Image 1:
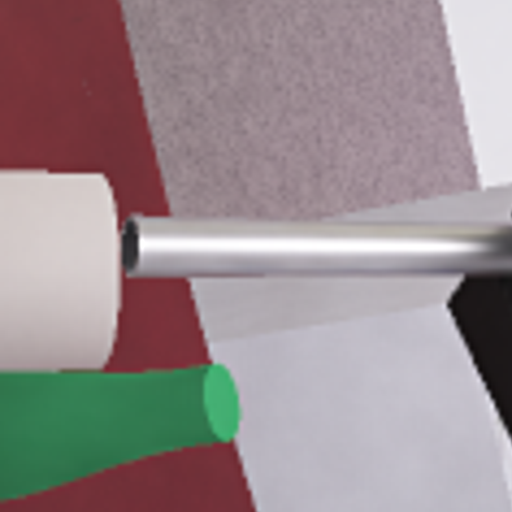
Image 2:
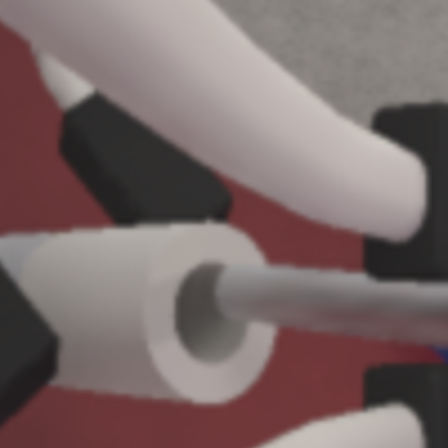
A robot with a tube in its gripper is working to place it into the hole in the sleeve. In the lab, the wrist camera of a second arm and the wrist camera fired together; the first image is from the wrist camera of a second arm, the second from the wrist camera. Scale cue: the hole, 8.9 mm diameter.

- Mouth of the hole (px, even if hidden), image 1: (95, 271)
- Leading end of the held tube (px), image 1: (129, 246)
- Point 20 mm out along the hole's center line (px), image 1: (320, 271)
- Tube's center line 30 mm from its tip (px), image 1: (442, 249)
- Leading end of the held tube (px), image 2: (236, 291)
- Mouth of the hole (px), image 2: (212, 313)
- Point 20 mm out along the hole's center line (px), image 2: (334, 316)
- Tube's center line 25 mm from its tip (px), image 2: (408, 310)
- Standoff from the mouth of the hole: 2.6 mm
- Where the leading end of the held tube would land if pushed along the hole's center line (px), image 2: (222, 291)
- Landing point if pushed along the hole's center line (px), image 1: (98, 246)
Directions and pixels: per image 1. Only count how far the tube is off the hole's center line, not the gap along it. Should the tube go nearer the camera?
No
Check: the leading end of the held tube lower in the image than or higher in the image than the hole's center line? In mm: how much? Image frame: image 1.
Higher, 2.0 mm
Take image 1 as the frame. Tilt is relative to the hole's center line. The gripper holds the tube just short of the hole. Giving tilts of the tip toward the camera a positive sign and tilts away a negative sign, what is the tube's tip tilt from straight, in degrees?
+4°
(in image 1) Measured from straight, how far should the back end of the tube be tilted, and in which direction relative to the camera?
4°, toward the camera
